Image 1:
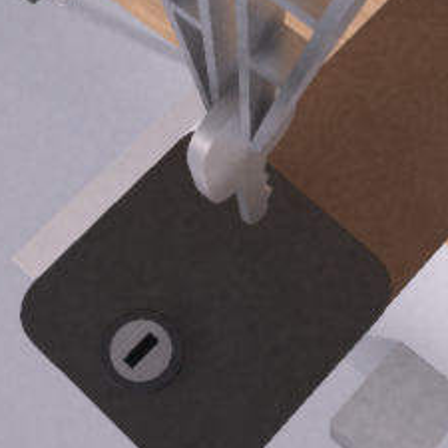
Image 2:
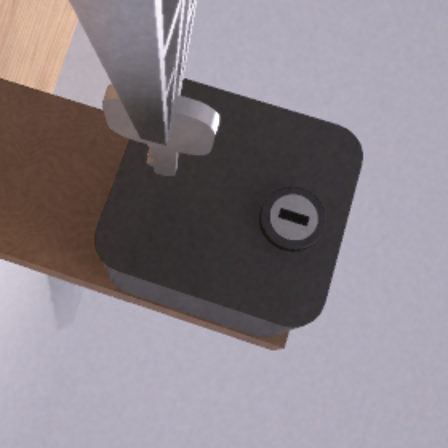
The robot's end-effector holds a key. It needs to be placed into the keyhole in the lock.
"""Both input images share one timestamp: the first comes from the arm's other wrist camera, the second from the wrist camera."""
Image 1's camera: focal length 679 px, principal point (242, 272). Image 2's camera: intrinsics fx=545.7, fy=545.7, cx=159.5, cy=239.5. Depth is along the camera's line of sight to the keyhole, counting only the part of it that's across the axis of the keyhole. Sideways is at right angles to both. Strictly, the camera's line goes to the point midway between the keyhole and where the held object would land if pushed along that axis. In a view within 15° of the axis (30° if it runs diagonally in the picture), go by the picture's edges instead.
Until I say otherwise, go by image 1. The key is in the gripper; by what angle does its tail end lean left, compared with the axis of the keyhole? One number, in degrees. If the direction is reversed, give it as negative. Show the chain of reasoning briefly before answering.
Tip at (258, 213)
50 mm back along its center line: (240, 102)
If it were straight, that would be at (265, 115)
The difference has a component of 24.7 px left
At about 6.04 px/mm, that's 24.7 / 6.04 = 4.1 mm
Its tail end leans asin(4.1 / 50) = 5° that way, so its tip points right
Answer: 5
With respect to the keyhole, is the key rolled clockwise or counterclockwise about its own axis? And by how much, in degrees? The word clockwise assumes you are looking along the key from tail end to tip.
3° counterclockwise
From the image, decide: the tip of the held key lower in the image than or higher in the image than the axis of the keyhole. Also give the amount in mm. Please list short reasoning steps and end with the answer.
Tip at (258, 213), keyhole at (141, 350)
Gap along the axis ≈ 7.2 mm
Pushed straight in, it lands at (258, 222)
Its miss has a component of 127.7 px up in the image
Scale that way ≈ 4.05 px/mm
Offset = 127.7 / 4.05 = 31.5 mm
Answer: 31.5 mm higher
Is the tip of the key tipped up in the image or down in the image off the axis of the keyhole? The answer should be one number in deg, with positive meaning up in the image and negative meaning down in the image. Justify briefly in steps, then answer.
Tip at (258, 213)
50 mm back along its center line: (240, 102)
If it were straight, that would be at (265, 115)
The difference has a component of 13.3 px up in the image
At about 5.52 px/mm, that's 13.3 / 5.52 = 2.4 mm
Its tail end leans asin(2.4 / 50) = 3° that way, so its tip points down in the image
Answer: -3
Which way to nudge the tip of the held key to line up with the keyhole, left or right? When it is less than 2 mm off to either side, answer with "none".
Left
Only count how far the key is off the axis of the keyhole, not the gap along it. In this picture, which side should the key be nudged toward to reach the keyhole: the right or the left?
It should be nudged toward the left.
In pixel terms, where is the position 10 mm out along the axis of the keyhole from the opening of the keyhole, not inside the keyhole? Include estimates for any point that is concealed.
(134, 344)
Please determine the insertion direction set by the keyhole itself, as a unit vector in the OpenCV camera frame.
[0.00, 0.24, 0.97]
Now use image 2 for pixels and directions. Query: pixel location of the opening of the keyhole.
(293, 217)
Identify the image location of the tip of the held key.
(162, 170)
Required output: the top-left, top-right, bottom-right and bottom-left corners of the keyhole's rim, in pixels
(280, 207), (310, 216), (307, 226), (277, 217)
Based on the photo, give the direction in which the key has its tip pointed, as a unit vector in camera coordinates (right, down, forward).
[0.01, 0.15, 0.99]
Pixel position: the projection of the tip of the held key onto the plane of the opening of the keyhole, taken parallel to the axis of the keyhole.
(161, 179)
